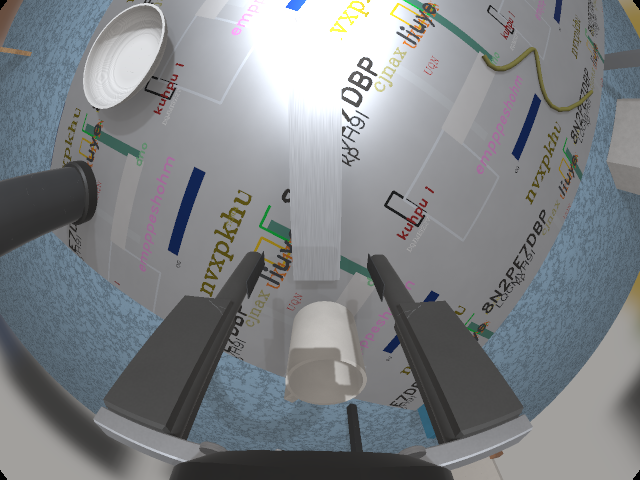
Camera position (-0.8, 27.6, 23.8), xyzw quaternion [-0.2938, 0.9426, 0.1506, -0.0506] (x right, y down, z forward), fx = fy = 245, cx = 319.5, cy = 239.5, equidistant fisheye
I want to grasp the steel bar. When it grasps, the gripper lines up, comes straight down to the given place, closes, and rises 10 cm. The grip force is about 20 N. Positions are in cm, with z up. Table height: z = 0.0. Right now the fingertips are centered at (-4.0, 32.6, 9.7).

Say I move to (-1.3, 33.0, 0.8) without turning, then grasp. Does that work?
No

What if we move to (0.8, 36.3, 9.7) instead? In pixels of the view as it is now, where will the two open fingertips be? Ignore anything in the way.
(182, 260) and (270, 264)

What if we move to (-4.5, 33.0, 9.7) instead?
(267, 266) and (368, 269)

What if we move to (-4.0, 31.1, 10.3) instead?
(274, 242) and (384, 245)

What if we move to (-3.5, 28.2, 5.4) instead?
(300, 187) and (385, 190)
